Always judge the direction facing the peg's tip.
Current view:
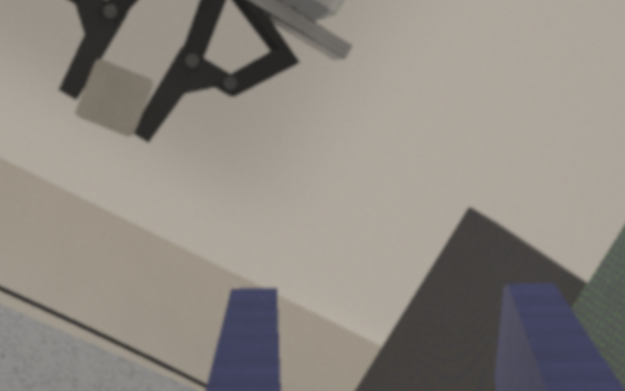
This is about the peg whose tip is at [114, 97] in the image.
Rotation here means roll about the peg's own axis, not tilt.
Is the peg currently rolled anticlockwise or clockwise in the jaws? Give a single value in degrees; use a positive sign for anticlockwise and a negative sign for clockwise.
9
